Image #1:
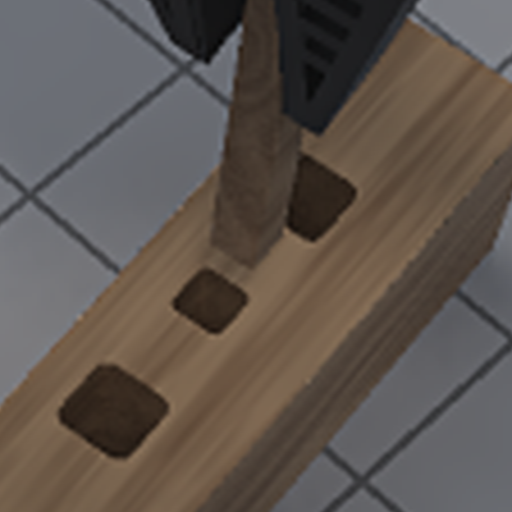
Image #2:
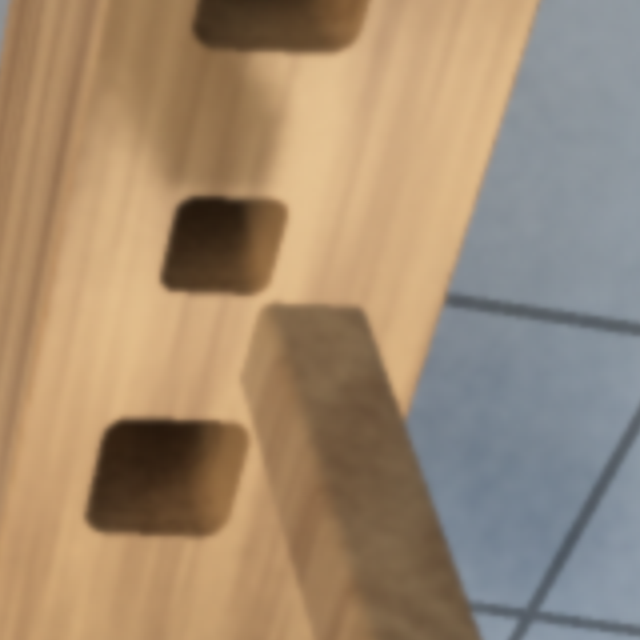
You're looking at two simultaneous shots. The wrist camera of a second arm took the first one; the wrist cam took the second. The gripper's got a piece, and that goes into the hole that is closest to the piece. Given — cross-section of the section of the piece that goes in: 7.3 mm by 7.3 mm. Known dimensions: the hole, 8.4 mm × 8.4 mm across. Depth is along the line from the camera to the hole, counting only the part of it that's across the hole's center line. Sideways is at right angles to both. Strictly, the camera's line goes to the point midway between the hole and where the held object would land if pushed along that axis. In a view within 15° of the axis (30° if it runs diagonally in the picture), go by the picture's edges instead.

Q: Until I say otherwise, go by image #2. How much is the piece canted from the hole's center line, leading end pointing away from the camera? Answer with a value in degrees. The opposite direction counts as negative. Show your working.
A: If it were straight, the piece would be seen about 37° from end-on
It's seen about 39° from end-on
Its back end leans 39 - 37 = 2° further from the camera, so its leading end points nearer to the camera
So: -2
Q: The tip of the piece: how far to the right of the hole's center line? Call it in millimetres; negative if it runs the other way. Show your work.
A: Leading end at [301, 344], hole at [223, 246]
Gap along the axis ≈ 14.9 mm
Pushed straight in, it lands at [260, 229]
Its miss has a component of 41.1 px to the right
Scale that way ≈ 14.21 px/mm
Offset = 41.1 / 14.21 = 2.9 mm
So: 2.9
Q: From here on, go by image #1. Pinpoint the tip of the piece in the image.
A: [245, 238]
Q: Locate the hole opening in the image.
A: [210, 301]
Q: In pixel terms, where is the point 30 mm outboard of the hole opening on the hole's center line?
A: [236, 164]
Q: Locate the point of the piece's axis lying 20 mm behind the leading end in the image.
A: [262, 146]
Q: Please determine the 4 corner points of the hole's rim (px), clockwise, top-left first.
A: [204, 264], [254, 297], [217, 338], [167, 305]
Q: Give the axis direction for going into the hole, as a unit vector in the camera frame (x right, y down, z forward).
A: [-0.02, 0.36, 0.93]
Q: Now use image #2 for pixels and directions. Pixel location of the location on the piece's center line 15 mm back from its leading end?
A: [345, 483]
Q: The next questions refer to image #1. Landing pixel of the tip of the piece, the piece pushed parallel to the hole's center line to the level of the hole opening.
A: [232, 303]
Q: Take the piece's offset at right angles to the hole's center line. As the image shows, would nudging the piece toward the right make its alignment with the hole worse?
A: Yes
